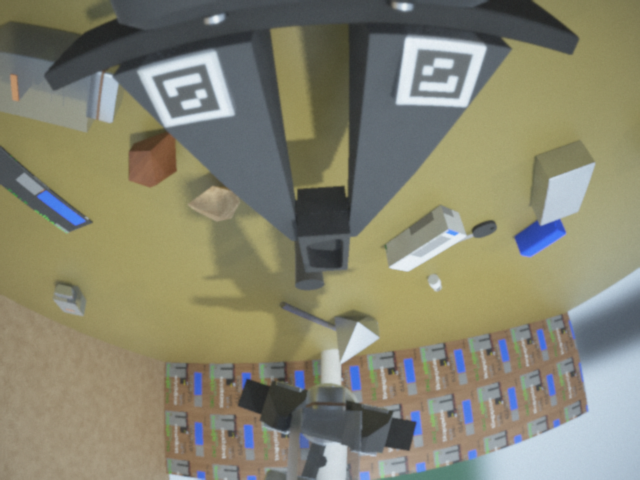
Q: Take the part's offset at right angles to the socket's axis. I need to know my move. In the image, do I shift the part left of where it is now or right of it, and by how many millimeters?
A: Right of it, 3.6 mm
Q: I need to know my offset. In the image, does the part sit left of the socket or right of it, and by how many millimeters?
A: Left of it, 3.6 mm
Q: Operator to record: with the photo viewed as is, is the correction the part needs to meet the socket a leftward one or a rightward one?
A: Rightward
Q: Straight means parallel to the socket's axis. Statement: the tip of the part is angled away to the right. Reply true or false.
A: true
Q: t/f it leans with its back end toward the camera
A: true
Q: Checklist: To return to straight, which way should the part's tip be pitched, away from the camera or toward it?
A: The tip should be pitched 6.5° toward the camera.
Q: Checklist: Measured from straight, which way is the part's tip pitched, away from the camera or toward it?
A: The tip is pitched 6.5° away from the camera.
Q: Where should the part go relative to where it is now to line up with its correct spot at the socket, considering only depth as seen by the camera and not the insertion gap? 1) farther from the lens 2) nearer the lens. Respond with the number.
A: 2
